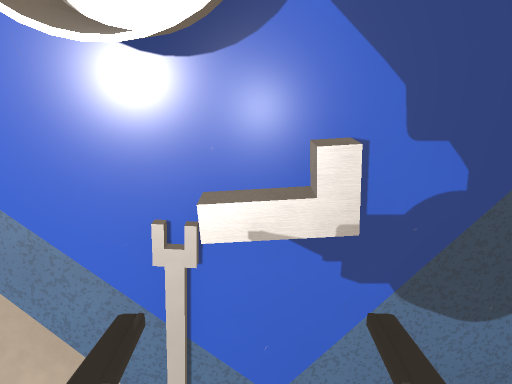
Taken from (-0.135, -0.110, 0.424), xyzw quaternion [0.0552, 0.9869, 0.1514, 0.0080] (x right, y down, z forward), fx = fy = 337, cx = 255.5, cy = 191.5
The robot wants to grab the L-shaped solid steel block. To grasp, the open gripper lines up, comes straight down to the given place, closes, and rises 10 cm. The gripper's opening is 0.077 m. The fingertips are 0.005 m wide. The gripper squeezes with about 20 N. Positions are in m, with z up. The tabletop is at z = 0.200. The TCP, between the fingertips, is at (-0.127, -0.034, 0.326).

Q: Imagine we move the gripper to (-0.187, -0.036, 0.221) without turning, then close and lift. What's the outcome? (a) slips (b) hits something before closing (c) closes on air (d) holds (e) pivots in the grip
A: b

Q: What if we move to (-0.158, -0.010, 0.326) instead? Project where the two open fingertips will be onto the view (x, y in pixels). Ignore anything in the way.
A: (243, 364) and (454, 364)

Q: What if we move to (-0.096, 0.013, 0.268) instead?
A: (140, 324) and (279, 324)
